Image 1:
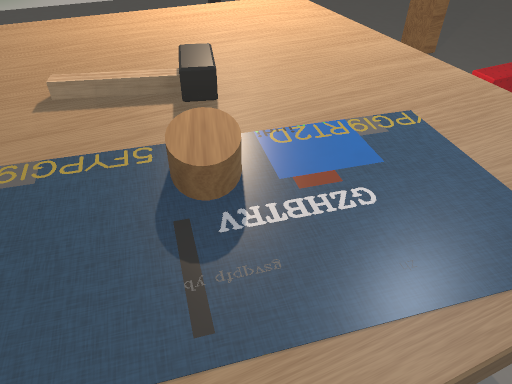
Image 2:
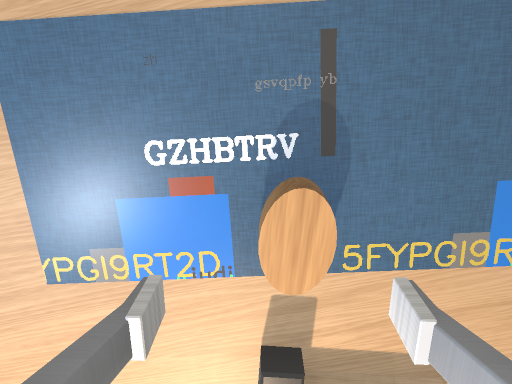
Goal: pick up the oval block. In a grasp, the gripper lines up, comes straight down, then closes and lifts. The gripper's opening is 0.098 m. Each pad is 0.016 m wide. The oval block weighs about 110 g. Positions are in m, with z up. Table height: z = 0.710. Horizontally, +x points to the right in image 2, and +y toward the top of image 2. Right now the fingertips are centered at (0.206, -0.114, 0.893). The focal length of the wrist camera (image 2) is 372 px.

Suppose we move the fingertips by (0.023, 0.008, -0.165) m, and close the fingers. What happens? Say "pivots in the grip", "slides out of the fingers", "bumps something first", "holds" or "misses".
slides out of the fingers
